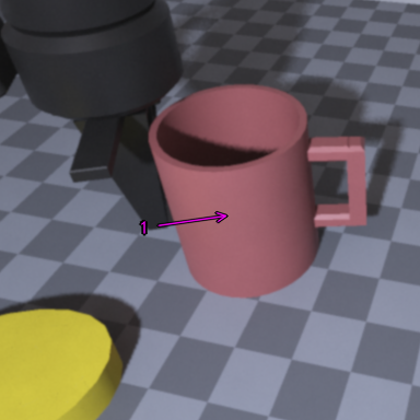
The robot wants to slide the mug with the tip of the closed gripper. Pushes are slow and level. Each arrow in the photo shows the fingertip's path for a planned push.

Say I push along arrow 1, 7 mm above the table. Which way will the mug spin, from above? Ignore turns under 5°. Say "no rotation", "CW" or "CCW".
CW
